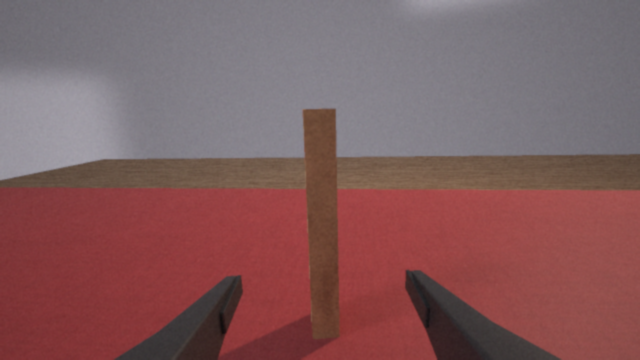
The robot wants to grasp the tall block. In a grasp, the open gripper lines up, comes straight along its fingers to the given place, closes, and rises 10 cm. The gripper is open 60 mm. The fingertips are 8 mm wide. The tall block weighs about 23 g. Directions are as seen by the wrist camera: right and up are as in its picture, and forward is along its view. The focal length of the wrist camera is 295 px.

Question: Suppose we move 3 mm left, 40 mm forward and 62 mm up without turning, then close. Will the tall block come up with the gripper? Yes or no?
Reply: Yes

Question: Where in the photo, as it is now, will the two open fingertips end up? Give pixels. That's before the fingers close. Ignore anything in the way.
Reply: (256, 133) and (375, 129)

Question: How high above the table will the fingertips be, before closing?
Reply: 112 mm
